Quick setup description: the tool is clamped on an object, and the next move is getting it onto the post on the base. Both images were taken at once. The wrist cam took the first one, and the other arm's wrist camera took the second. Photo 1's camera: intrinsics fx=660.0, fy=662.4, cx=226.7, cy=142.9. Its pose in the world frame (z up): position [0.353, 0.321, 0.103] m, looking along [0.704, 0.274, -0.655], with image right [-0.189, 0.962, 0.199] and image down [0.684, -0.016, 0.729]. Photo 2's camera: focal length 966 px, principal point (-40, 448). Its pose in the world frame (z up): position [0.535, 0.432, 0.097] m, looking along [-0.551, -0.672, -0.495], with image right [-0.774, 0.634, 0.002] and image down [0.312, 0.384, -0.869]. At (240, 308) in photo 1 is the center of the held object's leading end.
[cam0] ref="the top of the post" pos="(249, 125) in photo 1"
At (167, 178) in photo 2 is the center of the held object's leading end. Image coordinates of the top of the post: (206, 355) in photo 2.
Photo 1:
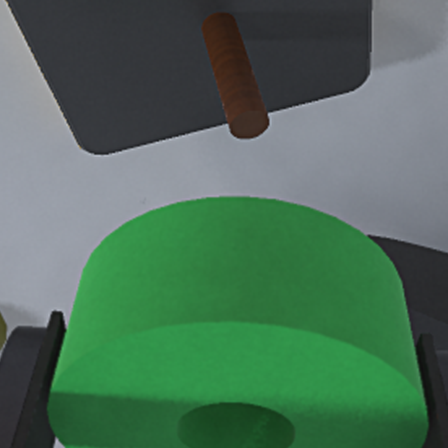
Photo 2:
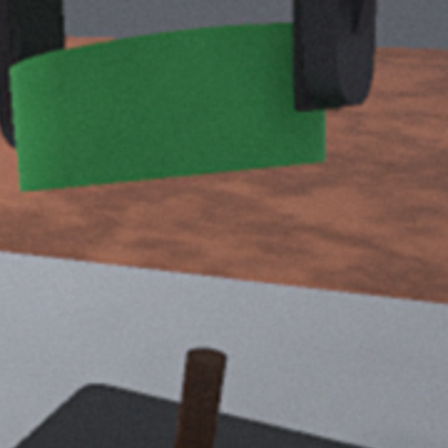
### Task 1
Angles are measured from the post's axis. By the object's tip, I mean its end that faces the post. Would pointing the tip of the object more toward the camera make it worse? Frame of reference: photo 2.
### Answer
Yes
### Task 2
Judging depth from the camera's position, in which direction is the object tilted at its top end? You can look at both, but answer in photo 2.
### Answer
Away from the camera's position
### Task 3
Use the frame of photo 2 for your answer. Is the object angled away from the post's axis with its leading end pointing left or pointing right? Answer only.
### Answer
right
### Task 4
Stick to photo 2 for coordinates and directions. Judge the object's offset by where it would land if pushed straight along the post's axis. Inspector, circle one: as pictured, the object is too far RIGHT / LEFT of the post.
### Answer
Left
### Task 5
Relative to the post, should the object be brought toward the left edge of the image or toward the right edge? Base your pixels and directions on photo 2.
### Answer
It should be brought toward the right edge.
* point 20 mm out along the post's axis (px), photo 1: (283, 234)
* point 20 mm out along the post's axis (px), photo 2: (224, 226)
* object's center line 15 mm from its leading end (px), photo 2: (162, 63)
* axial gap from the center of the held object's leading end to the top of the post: 27 mm
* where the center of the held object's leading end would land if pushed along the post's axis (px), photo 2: (148, 353)
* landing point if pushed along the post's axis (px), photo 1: (203, 154)
